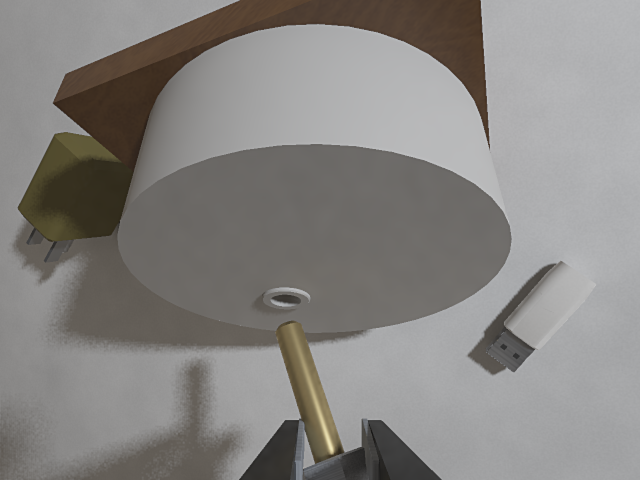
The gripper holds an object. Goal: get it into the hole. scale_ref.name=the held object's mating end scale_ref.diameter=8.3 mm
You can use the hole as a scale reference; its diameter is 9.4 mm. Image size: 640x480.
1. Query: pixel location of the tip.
(287, 324)
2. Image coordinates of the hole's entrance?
(285, 300)
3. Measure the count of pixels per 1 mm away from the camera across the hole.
1.3
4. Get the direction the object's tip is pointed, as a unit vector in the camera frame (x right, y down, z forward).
[-0.33, -0.83, 0.45]
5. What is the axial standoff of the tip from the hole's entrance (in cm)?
0.76 cm
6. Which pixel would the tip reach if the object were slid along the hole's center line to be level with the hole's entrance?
(288, 301)
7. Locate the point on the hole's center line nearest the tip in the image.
(284, 324)
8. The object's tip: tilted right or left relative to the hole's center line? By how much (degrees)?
left, 19°
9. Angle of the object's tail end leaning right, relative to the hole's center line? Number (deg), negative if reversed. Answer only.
19
